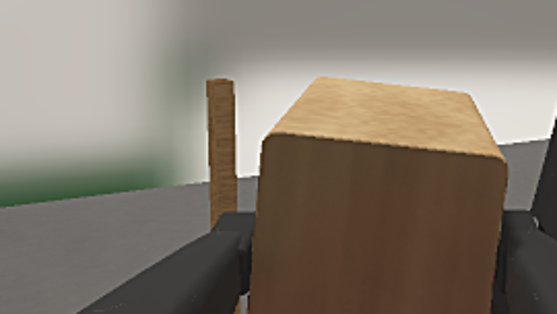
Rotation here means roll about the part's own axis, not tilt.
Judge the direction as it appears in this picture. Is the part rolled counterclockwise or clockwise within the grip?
Clockwise
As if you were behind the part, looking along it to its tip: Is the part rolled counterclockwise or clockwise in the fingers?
Clockwise
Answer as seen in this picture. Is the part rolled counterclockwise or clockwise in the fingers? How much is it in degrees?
Clockwise, 7°
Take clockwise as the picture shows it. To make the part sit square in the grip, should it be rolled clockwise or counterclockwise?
Counterclockwise
